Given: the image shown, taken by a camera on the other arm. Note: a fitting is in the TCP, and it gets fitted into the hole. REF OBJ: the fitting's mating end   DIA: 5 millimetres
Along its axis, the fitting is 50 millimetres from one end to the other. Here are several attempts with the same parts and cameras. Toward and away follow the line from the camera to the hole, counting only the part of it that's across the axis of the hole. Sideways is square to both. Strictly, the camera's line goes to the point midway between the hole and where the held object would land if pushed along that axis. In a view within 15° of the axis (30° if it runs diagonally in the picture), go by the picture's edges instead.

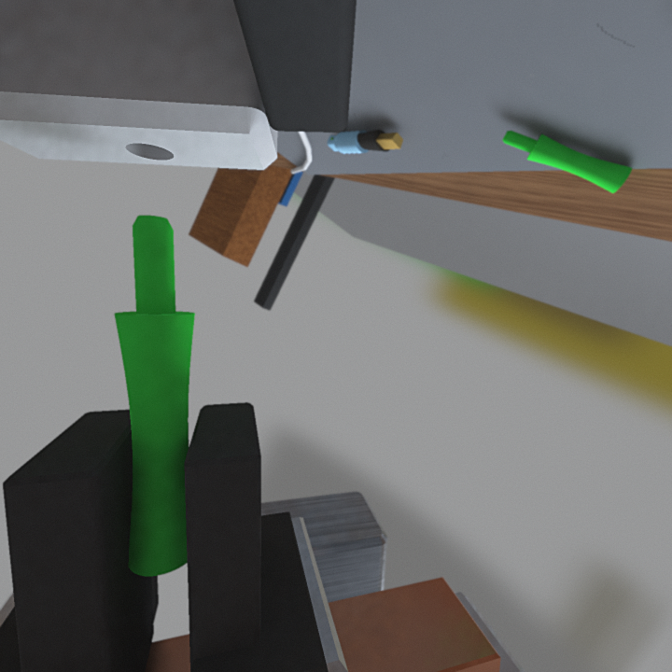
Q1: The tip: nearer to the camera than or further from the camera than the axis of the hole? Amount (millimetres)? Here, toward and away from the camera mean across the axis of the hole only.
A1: 0.0 mm

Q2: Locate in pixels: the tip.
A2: [152, 217]

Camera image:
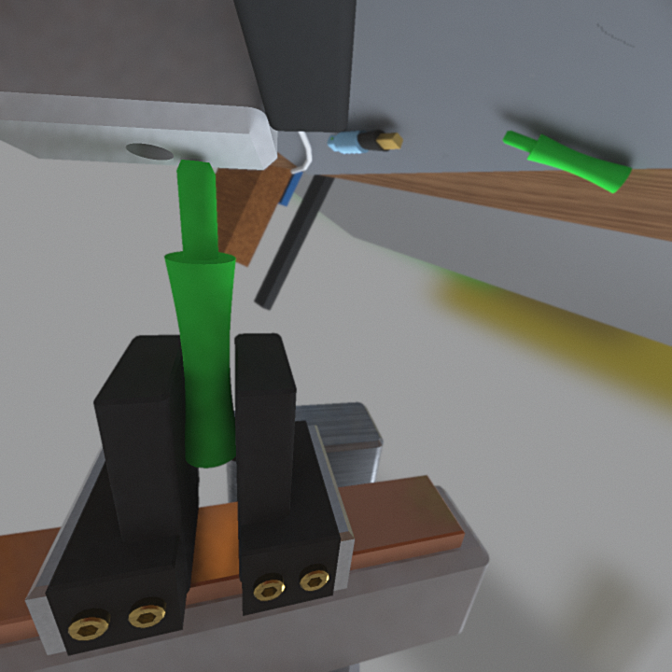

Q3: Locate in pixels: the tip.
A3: [195, 161]

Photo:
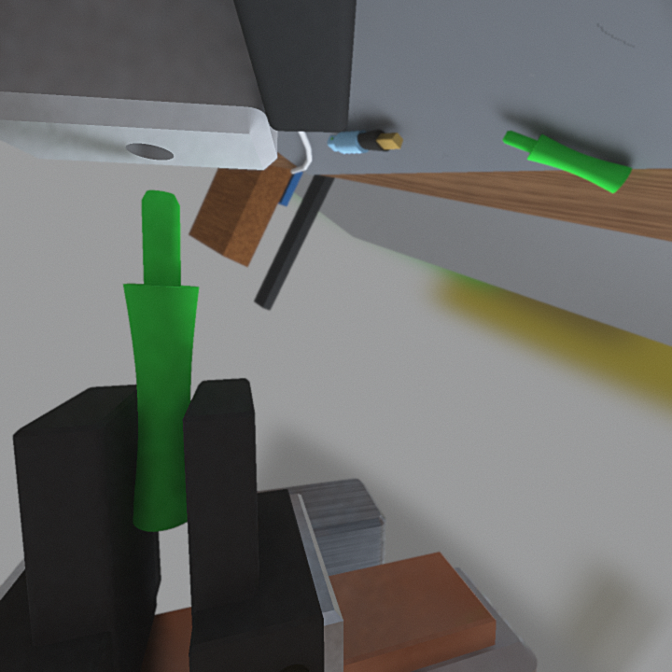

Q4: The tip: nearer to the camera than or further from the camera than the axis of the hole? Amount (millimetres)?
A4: further, 2.4 mm

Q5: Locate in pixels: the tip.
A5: [160, 193]

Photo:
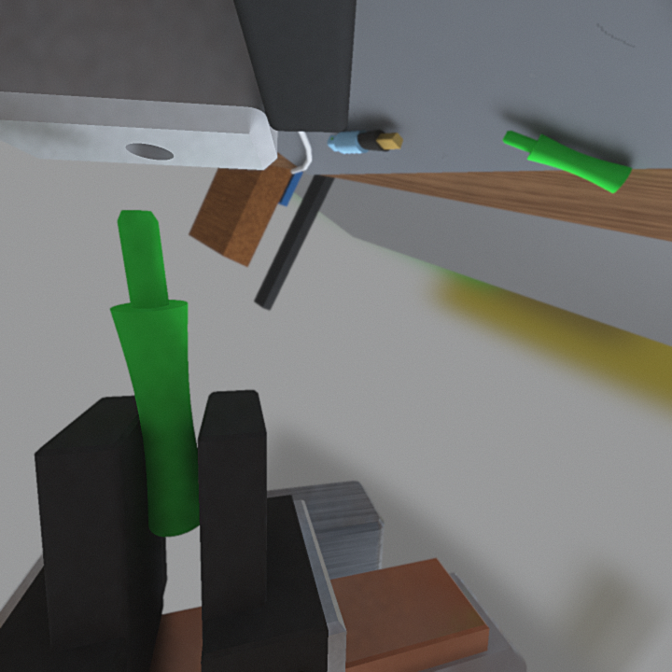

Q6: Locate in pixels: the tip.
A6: [136, 210]

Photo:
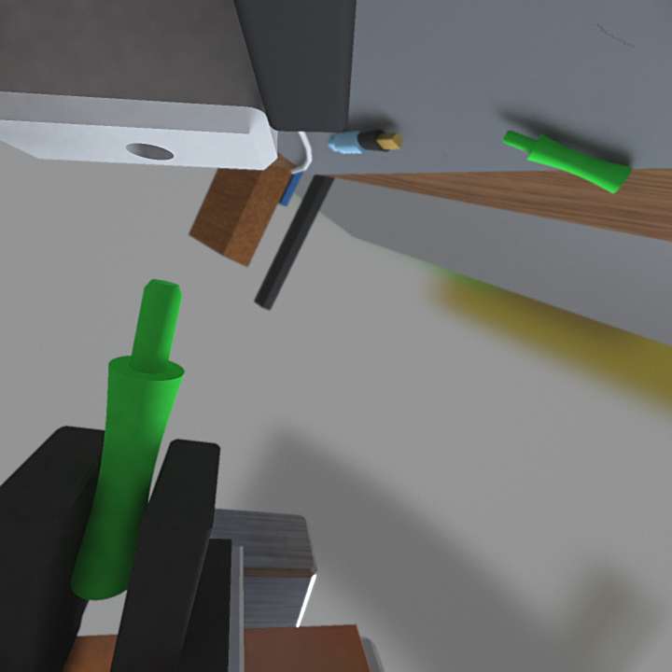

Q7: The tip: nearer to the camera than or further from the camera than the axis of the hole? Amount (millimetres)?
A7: further, 0.7 mm

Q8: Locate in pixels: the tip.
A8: [165, 282]

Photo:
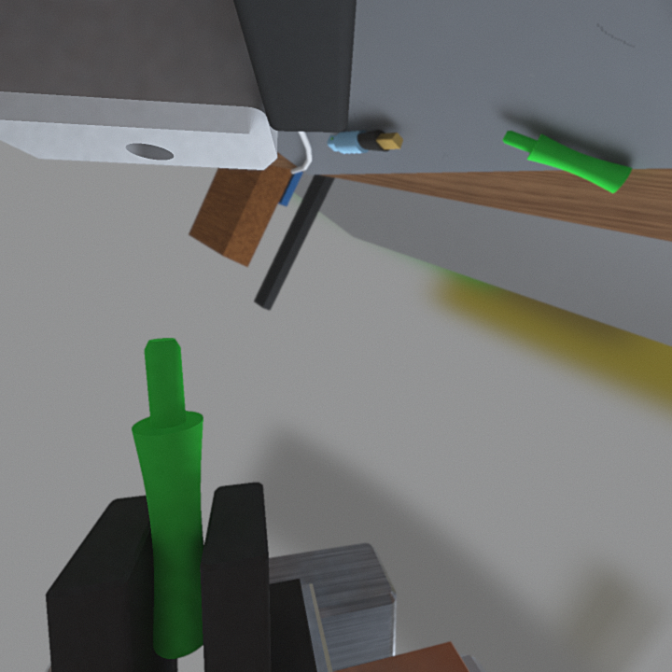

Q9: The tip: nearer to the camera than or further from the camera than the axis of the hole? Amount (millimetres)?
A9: further, 2.9 mm

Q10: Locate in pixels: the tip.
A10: [162, 339]

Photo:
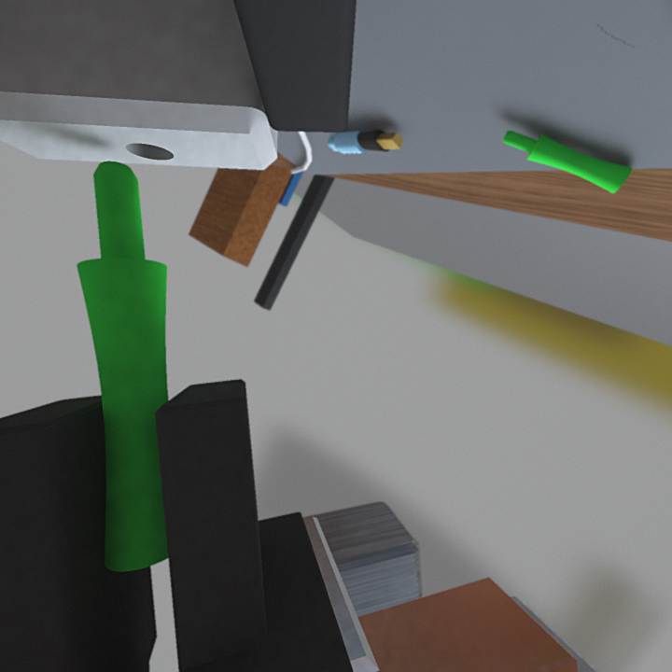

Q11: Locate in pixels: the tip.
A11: [115, 168]

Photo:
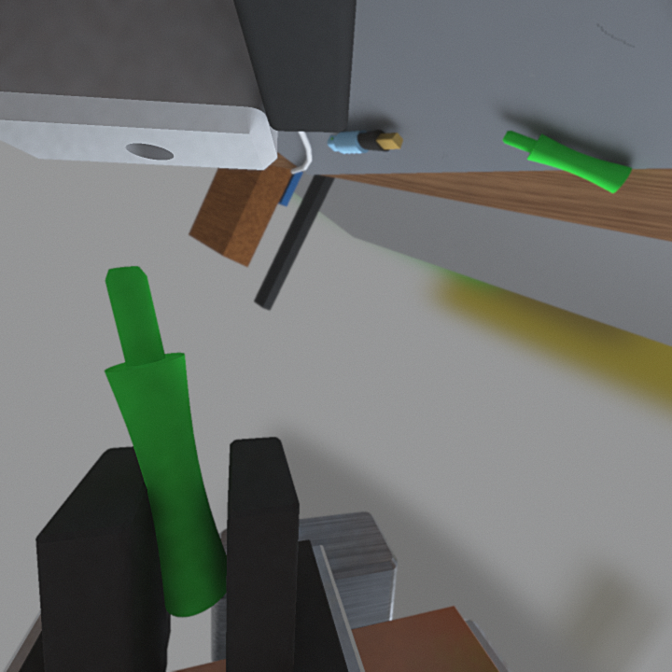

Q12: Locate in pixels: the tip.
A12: [124, 268]
